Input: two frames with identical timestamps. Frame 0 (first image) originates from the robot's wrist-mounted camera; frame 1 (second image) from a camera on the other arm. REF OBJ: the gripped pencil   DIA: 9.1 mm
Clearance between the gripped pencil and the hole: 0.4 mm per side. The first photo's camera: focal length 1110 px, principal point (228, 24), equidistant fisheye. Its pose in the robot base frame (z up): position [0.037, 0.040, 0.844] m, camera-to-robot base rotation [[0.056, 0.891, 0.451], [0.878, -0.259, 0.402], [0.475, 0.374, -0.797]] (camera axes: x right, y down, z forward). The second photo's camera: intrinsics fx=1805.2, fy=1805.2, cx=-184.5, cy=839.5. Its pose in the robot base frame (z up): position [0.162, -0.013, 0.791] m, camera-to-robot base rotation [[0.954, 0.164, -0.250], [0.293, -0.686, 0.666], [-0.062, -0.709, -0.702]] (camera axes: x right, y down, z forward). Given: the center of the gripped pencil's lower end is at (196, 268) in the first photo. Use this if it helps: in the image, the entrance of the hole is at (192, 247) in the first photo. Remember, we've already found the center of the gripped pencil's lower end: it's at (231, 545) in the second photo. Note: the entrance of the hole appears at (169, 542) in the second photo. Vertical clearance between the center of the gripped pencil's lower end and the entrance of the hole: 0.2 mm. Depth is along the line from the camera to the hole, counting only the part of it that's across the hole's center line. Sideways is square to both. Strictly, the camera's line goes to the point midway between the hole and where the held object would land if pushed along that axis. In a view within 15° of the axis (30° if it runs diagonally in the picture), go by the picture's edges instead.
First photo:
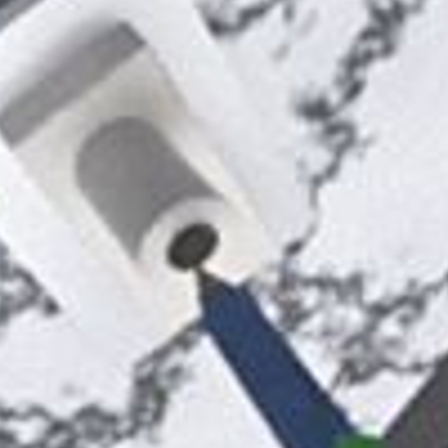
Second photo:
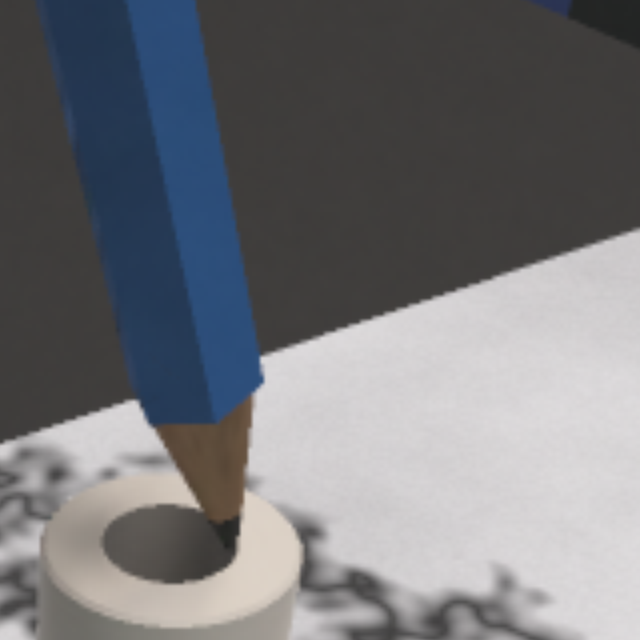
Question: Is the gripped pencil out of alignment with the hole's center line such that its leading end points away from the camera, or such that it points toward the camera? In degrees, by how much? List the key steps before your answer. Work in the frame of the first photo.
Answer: If it were straight, the gripped pencil would be seen about 45° from end-on
It's seen about 29° from end-on
Its back end leans 45 - 29 = 16° toward the camera, so its leading end points away from the camera
=> 16° away
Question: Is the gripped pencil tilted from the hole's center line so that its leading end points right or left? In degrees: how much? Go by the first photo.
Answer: 2° right
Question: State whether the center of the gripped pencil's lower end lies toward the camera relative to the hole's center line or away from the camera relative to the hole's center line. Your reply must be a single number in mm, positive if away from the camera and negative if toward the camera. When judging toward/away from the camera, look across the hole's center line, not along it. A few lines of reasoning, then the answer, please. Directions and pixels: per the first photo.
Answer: The first photo: leading end at (196, 268), hole at (192, 247)
The second photo: leading end at (231, 545), hole at (169, 542)
Let g be the gap along the axis, d the offset away from the first photo's camera, and s the offset to the right in the first photo
s ≈ -1.8 mm
In the first photo it looks 3.1 mm out along the axis: 0.69 g + 0.72 d + 0.01 s = 3.1
In the second photo it looks 4.4 mm across the axis (right is positive): 0.94 d - 0.35 s = 4.4
Solving: g = 0.3 mm, d = 4.0 mm
=> 4.0
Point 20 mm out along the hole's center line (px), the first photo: (252, 316)
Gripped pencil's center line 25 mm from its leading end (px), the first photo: (244, 335)
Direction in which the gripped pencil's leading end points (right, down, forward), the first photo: [-0.30, -0.20, 0.93]
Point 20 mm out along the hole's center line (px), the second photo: (192, 291)
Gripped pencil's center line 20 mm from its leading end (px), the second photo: (183, 321)
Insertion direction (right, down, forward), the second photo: [0.06, 0.71, 0.70]
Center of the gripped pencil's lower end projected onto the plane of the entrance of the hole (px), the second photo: (231, 548)
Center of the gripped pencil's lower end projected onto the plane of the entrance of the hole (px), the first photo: (196, 267)
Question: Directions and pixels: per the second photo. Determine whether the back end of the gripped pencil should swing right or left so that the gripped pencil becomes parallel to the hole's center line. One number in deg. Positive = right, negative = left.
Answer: 14
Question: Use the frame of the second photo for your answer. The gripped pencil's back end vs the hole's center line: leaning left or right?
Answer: Left
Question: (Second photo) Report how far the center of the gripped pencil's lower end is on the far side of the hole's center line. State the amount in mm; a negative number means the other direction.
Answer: -0.1
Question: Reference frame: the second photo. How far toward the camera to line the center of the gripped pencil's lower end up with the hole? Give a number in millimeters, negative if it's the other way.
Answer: -0.1
